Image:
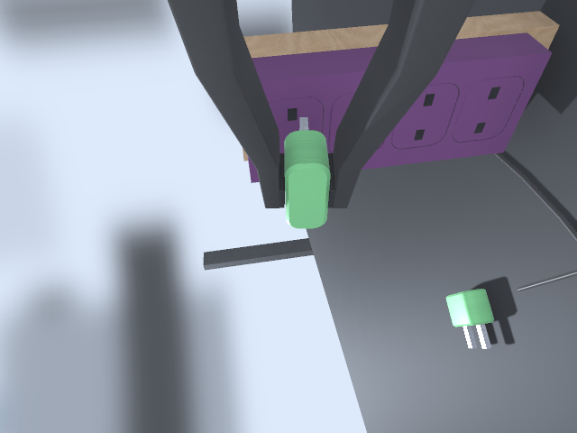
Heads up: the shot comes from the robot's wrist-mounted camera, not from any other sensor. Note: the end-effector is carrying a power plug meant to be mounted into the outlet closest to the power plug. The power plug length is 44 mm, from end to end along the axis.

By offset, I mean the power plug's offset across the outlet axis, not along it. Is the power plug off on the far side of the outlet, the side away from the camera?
Yes

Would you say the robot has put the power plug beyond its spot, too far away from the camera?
Yes

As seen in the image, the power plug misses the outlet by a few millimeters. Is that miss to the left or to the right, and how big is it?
To the right, 4.3 mm

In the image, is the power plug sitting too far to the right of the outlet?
Yes

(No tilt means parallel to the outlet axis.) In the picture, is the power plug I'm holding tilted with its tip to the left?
No

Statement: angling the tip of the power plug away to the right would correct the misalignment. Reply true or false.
false

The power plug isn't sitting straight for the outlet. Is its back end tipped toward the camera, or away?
Toward

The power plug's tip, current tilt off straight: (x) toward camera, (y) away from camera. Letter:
y

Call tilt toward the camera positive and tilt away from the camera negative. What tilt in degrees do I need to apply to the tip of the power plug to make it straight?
+3°
